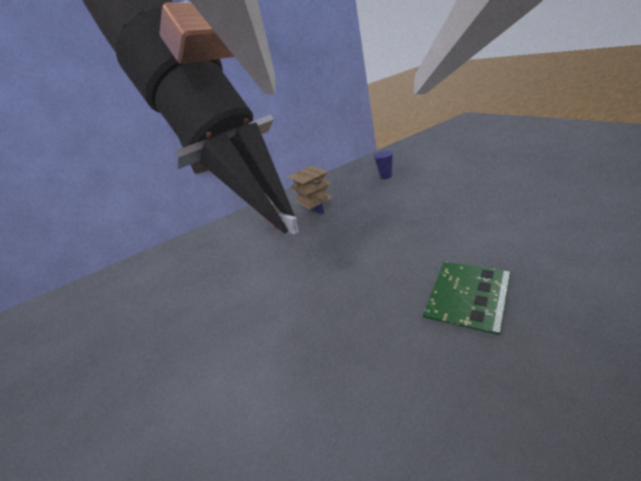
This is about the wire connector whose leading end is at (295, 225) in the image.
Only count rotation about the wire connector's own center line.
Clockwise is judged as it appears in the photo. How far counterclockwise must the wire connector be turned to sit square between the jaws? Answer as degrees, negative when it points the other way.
10.7
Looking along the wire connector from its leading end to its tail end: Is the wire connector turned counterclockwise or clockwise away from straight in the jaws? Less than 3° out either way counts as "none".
clockwise
